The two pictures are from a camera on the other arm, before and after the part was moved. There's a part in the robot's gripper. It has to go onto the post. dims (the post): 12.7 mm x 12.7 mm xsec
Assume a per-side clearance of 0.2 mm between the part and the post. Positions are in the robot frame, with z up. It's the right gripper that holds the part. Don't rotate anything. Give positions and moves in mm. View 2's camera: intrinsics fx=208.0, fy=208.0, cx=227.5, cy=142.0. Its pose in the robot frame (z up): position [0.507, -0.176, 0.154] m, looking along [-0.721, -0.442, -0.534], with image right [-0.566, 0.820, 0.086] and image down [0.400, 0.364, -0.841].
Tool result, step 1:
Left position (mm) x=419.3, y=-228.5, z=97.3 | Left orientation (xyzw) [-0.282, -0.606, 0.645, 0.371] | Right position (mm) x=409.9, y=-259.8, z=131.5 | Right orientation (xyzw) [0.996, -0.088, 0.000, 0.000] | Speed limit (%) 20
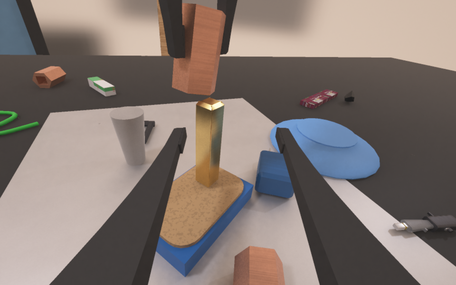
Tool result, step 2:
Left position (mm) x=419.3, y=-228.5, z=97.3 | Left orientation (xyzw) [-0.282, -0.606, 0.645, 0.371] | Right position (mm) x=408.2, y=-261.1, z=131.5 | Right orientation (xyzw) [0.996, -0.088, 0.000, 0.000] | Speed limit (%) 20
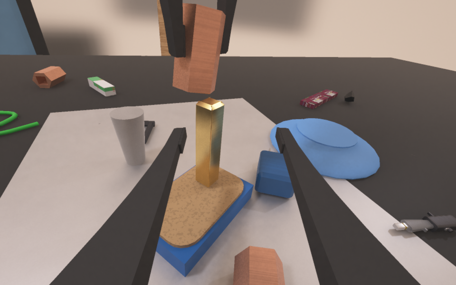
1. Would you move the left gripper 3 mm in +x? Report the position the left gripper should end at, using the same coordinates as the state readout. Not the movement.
x=422.3, y=-228.5, z=97.3

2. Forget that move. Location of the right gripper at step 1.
x=409.9, y=-259.8, z=131.5
